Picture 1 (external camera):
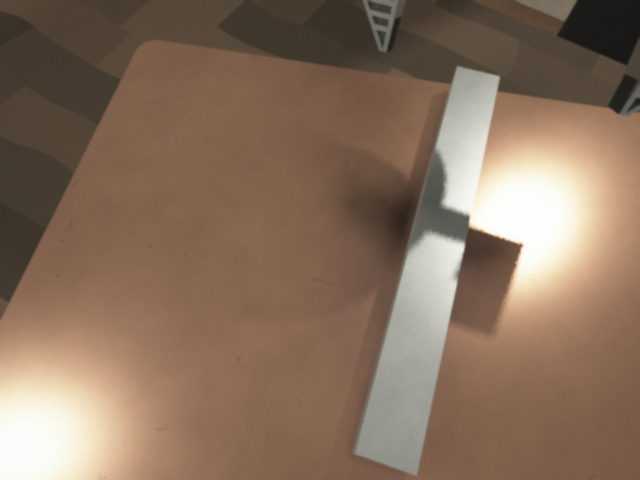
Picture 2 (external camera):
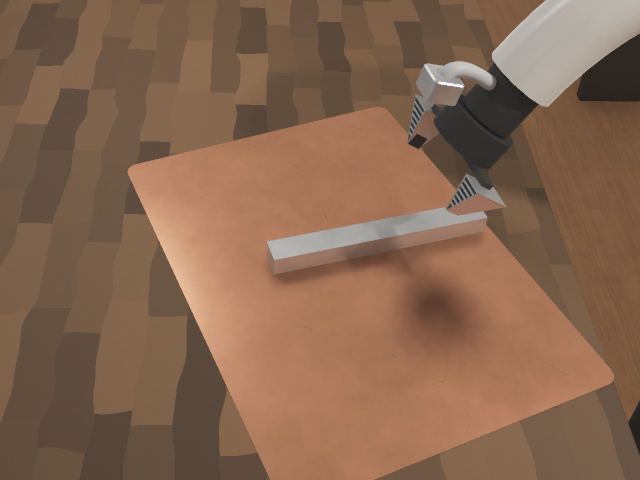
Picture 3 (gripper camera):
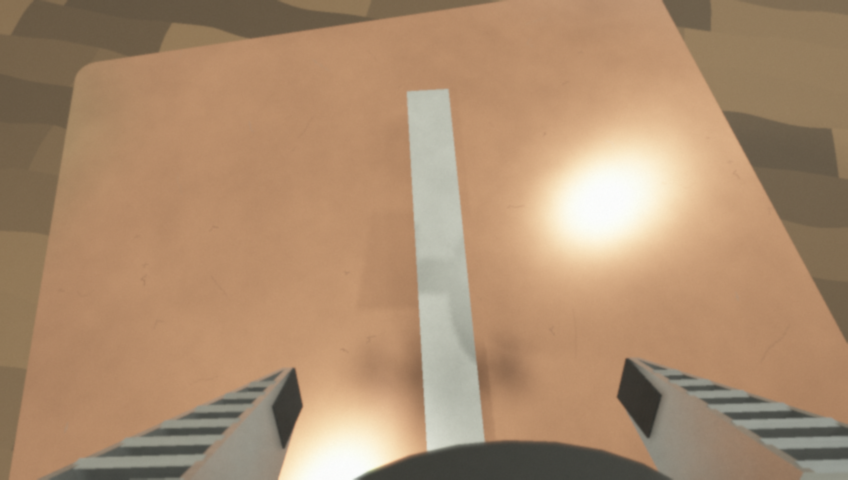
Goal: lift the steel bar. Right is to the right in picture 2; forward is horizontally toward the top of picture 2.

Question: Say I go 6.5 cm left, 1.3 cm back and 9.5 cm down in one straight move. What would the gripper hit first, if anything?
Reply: The table
